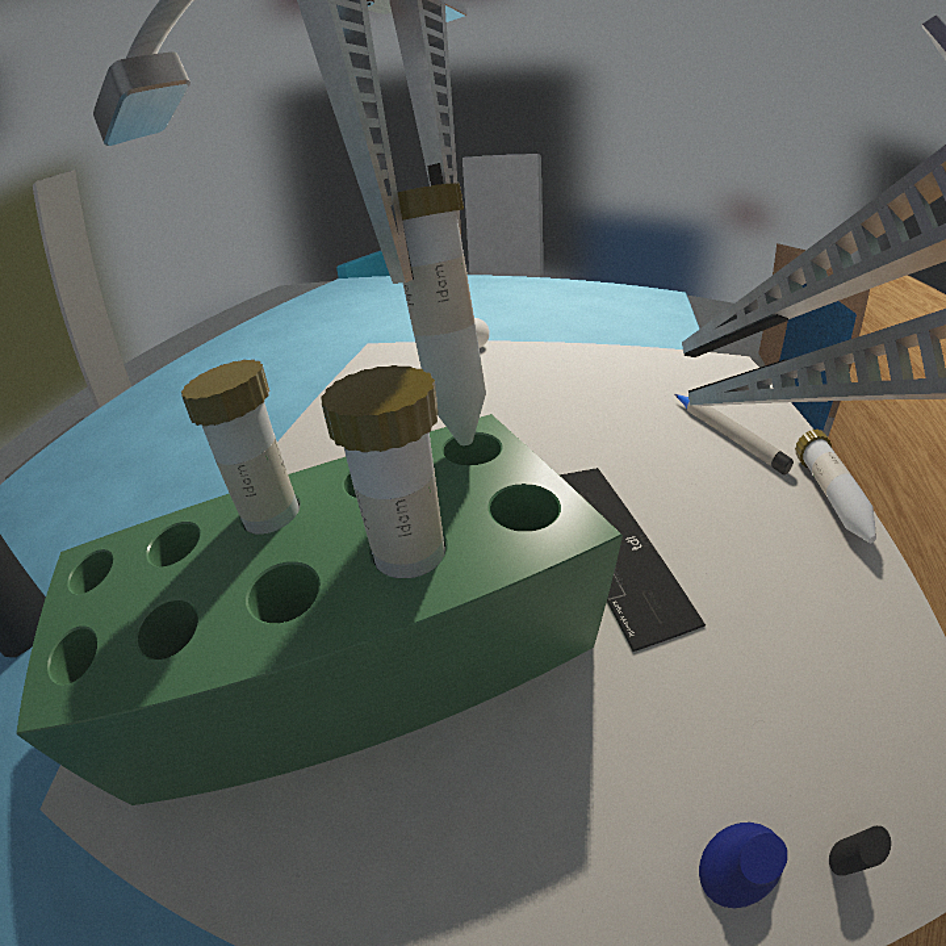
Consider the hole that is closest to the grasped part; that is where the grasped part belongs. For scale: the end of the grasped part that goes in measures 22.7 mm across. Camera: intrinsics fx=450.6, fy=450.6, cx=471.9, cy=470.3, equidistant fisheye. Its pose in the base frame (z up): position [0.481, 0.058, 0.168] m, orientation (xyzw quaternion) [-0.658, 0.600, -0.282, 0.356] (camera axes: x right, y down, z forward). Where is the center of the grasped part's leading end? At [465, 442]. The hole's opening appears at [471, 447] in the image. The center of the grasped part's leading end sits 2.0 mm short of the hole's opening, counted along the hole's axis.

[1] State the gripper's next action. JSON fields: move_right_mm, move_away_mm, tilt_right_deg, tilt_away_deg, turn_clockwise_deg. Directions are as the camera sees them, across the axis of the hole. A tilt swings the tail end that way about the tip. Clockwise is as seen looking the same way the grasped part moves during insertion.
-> {"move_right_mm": 2.3, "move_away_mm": -1.4, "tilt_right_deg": 6, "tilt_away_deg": -3, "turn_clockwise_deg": 0}

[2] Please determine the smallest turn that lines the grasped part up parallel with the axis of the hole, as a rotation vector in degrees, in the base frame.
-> [6, -2, 0]

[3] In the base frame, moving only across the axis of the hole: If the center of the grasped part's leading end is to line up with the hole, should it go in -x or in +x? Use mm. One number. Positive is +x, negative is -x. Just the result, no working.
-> -1

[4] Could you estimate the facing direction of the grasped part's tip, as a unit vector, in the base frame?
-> [-0.04, -0.11, -0.99]

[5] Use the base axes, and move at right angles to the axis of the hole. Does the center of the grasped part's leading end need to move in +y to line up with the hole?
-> no
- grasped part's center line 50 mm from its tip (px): [443, 323]
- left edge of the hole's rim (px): [443, 449]
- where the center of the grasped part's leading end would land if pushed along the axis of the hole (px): [466, 446]
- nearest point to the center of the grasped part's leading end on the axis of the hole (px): [471, 443]
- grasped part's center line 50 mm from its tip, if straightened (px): [457, 324]
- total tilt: 7°
